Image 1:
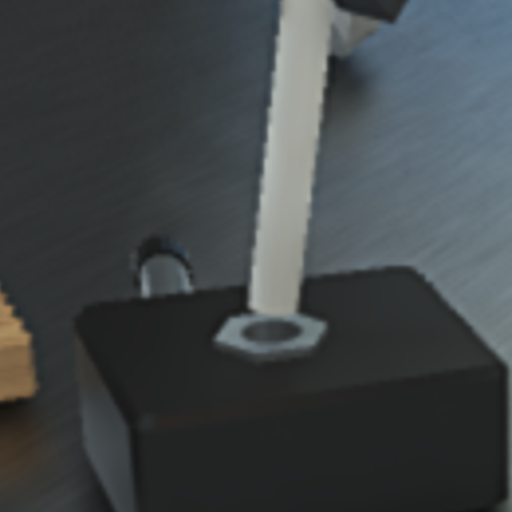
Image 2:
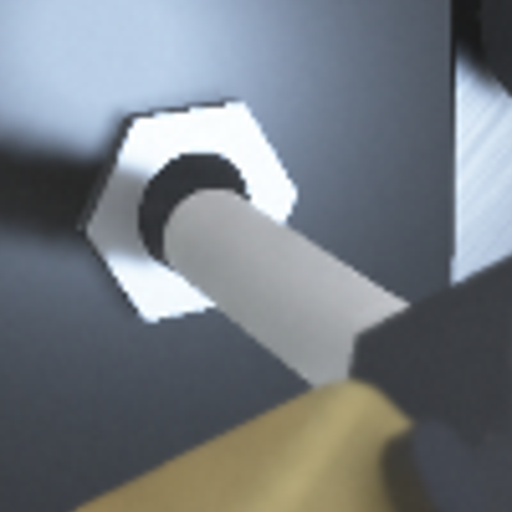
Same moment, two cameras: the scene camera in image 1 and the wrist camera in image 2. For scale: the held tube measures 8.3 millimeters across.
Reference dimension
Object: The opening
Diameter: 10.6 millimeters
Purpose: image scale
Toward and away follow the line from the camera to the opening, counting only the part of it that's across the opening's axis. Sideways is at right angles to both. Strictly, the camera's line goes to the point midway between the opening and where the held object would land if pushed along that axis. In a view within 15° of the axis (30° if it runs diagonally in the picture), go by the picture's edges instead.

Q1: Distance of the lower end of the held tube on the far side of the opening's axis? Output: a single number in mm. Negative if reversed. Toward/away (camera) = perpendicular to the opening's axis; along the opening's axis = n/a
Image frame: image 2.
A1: 0
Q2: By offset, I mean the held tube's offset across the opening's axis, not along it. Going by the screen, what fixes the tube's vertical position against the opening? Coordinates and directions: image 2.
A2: Bring it higher
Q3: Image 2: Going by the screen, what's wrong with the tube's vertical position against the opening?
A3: It's low
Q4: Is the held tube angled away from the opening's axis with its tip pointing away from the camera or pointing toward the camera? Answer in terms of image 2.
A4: away
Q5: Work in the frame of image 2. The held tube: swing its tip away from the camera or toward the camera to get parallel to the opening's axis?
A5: toward
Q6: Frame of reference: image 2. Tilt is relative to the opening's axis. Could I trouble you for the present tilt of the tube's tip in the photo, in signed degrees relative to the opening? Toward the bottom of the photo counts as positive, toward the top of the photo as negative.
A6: -4.1°
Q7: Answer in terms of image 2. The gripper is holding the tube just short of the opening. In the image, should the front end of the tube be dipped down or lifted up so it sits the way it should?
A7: down
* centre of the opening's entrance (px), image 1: (271, 331)
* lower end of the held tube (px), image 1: (272, 307)
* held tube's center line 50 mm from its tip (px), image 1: (305, 29)
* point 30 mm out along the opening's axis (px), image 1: (261, 168)
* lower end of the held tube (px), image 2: (212, 238)
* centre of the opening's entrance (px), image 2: (195, 212)
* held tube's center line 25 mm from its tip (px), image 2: (333, 327)
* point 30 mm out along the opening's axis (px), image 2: (399, 310)
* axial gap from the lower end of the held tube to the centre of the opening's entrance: 4 mm
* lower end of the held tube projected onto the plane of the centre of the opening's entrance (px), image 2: (188, 226)
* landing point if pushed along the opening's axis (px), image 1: (274, 328)
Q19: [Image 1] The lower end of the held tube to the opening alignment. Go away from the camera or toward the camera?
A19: toward
